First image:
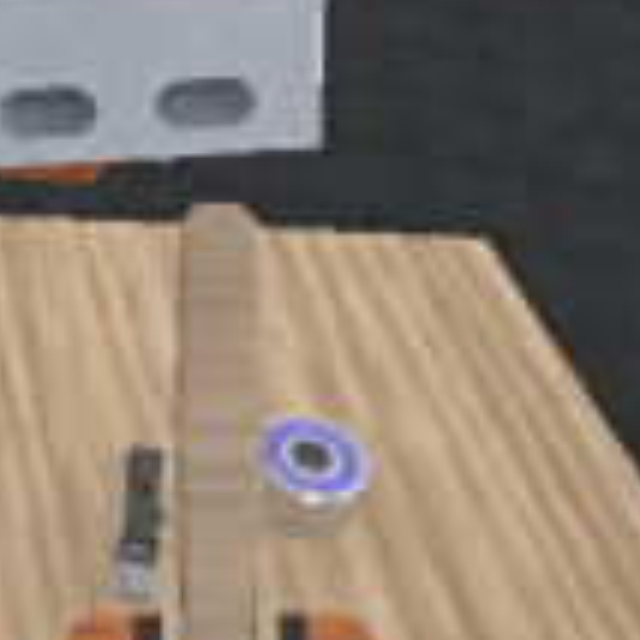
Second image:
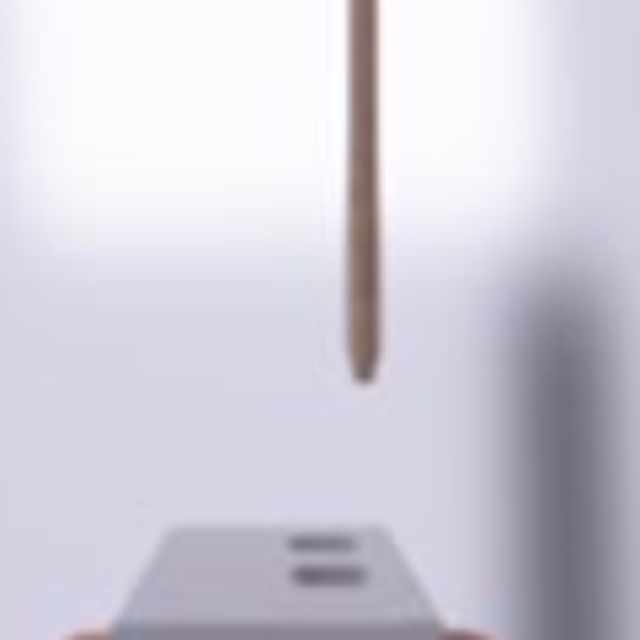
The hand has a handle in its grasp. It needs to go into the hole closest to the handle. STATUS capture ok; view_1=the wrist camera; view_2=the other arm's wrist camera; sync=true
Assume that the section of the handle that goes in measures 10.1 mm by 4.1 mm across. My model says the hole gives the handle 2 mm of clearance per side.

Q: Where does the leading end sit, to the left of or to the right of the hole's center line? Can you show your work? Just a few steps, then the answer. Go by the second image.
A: Leading end at (362, 380), hole at (323, 543)
Gap along the axis ≈ 18.8 mm
Pushed straight in, it lands at (364, 544)
Its miss has a component of 41.7 px to the right
Scale that way ≈ 8.61 px/mm
Offset = 41.7 / 8.61 = 4.8 mm
So: Right
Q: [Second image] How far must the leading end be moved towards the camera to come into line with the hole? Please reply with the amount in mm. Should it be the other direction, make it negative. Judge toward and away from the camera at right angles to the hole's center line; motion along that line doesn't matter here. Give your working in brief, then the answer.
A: The second image: leading end at (362, 380), hole at (323, 543)
The first image: leading end at (218, 209), hole at (206, 104)
Let g be the gap along the axis, d the offset away from the second image's camera, and s the offset to the right in the second image
s ≈ 4.8 mm
In the second image it looks 18.6 mm out along the axis: 0.99 g + 0.14 d = 18.6
In the first image it looks -1.2 mm across the axis (right is positive): 0.98 d - 0.22 s = -1.2
Solving: g = 18.8 mm, d = -0.1 mm
So: -0.1
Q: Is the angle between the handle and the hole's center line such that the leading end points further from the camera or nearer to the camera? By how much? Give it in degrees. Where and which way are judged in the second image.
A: Further, 6°
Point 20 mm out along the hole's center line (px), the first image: (222, 183)
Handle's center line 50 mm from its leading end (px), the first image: (219, 490)
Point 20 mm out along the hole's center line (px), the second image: (321, 370)
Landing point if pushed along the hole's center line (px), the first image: (203, 133)
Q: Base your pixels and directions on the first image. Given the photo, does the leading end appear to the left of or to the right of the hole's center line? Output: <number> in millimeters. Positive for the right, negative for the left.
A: -1.2
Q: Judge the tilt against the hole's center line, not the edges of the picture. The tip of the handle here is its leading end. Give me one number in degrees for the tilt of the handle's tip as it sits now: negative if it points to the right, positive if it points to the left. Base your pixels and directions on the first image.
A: -6°
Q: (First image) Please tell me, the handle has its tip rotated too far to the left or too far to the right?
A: Too far to the right.
